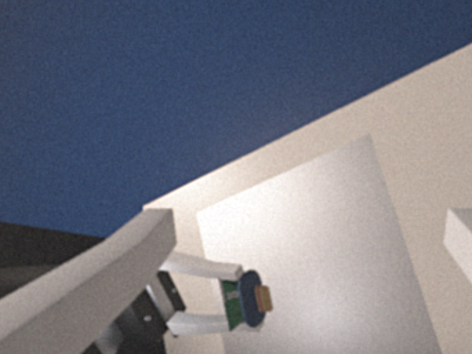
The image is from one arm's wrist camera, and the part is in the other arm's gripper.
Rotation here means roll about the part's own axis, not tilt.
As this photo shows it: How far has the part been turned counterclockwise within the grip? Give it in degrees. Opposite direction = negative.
-18
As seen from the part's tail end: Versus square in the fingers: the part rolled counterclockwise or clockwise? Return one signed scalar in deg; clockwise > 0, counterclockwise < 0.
-18
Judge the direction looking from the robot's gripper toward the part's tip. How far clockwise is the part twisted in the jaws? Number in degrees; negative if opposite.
-18
